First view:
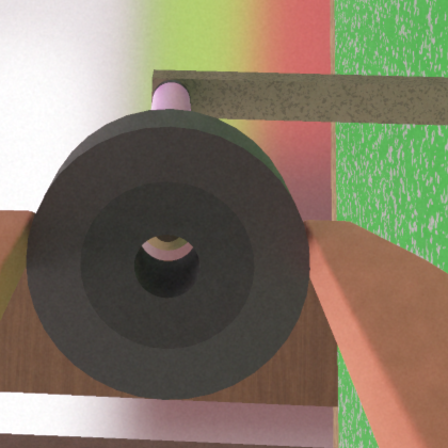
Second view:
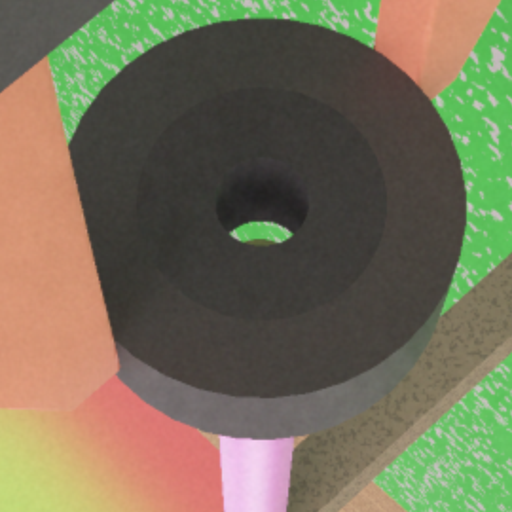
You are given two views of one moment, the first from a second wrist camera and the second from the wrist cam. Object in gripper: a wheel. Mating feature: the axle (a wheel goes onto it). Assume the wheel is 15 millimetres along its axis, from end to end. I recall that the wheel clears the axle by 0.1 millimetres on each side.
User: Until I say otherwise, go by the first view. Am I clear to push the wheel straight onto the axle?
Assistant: Yes. It's lined up and straight, so slide it straight on.
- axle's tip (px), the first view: (167, 227)
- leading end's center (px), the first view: (167, 232)
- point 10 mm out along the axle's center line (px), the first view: (166, 248)
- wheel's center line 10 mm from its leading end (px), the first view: (167, 254)
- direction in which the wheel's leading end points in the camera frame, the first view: [0.05, -0.16, 0.99]
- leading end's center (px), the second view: (260, 261)
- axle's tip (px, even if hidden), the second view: (259, 270)
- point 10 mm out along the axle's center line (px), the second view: (260, 233)
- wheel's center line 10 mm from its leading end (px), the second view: (261, 223)
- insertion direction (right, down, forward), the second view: [0.00, 0.28, 0.96]
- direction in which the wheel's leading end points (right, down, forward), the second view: [0.00, 0.28, 0.96]
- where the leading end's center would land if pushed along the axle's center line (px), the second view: (260, 270)
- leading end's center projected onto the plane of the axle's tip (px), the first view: (167, 227)
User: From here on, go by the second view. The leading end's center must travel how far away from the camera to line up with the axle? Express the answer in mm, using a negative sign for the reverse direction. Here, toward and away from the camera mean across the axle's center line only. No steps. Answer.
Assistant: 0
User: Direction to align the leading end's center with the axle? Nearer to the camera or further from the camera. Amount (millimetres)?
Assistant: 0 mm
